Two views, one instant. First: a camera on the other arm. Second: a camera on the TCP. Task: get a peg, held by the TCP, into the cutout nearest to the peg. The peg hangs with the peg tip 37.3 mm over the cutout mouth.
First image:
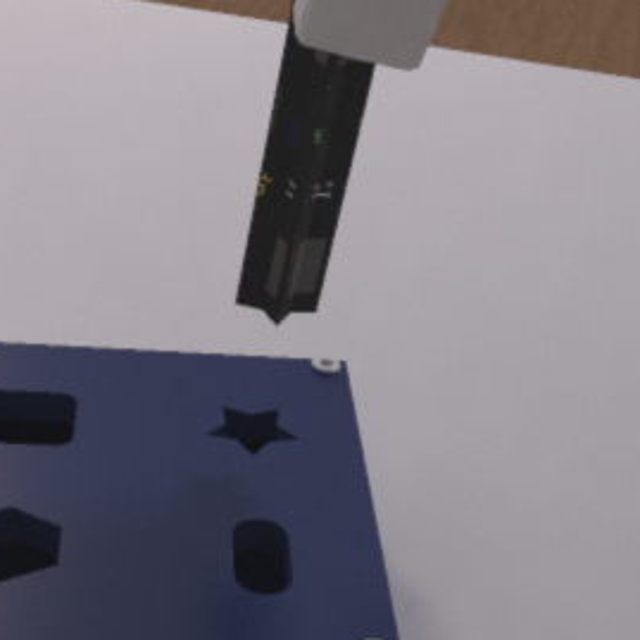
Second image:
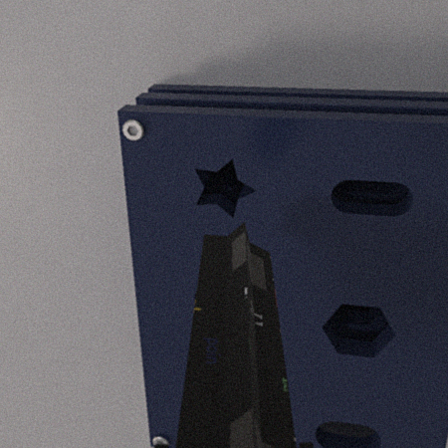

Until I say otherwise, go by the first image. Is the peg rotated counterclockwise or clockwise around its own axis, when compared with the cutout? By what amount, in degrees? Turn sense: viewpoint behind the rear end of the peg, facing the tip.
1° counterclockwise
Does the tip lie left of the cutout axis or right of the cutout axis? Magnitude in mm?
2.0 mm right
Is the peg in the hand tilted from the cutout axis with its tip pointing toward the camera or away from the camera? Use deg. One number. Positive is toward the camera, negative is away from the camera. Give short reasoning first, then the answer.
If it were straight, the peg would be seen about 63° from end-on
It's seen about 54° from end-on
Its rear end leans 63 - 54 = 9° toward the camera, so its tip points away from the camera
Final answer: -9
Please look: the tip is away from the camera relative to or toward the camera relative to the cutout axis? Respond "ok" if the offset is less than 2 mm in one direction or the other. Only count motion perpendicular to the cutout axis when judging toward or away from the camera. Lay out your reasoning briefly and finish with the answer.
The first image: tip at [275, 300], cutout at [251, 428]
The second image: tip at [234, 253], cutout at [222, 188]
Let g be the gap along the axis, d the offset away from the first image's camera, and s the offset to the right in the first image
s ≈ 2.0 mm
In the first image it looks 26.3 mm out along the axis: 0.85 g + 0.53 d = 26.3
In the second image it looks 8.9 mm across the axis (right is positive): -0.96 d - 0.29 s = 8.9
Solving: g = 37.1 mm, d = -9.9 mm
Final answer: toward
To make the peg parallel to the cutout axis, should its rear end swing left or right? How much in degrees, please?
5° left
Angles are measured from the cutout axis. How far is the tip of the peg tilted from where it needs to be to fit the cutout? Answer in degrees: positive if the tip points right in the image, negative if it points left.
-5°
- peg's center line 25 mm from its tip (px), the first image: [297, 195]
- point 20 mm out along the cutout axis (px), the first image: [260, 349]
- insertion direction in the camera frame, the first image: [-0.07, 0.84, 0.54]
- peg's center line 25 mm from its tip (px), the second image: [233, 316]
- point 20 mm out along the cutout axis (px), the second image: [209, 219]
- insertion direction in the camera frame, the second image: [0.18, -0.35, 0.92]
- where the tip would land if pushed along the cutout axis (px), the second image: [253, 187]
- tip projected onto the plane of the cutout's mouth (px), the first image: [258, 454]
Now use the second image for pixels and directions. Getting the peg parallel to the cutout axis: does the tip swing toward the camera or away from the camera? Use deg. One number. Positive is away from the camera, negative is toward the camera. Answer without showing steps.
-7
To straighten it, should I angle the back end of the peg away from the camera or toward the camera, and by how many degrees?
Away from the camera, 7 degrees
